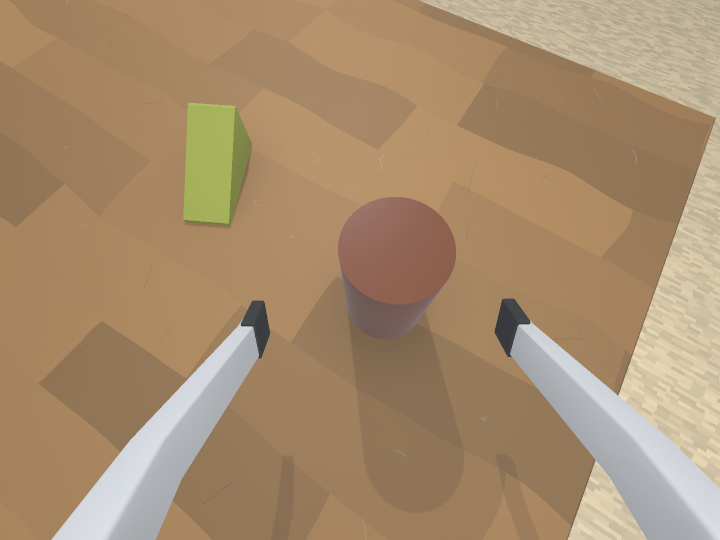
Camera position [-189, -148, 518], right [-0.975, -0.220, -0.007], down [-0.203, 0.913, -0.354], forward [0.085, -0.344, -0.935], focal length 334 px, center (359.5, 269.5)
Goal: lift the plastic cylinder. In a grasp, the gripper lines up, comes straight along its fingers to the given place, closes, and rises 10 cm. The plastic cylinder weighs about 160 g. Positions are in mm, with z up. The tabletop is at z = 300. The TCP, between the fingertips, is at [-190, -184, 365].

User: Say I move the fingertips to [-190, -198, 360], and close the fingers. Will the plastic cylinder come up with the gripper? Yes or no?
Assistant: Yes
